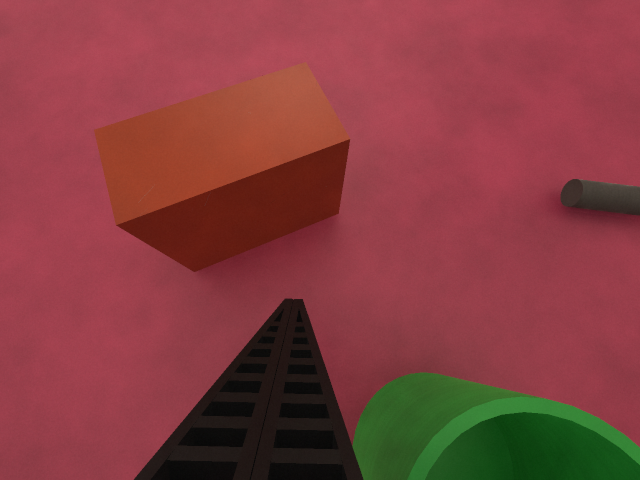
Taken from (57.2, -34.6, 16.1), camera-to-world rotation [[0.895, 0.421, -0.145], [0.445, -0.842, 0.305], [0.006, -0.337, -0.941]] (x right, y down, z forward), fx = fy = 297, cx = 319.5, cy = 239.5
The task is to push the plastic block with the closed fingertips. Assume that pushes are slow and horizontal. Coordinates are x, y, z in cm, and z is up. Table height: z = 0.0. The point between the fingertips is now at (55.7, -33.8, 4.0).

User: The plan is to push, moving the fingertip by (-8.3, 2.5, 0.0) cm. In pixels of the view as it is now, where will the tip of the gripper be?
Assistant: (161, 177)

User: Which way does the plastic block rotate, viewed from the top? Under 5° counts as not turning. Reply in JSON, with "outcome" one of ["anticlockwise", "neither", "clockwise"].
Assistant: {"outcome": "clockwise"}

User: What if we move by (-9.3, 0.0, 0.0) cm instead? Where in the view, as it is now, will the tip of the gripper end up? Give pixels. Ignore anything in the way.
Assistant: (108, 213)

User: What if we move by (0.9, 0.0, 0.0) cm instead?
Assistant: (314, 319)

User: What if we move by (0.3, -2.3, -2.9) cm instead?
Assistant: (281, 364)
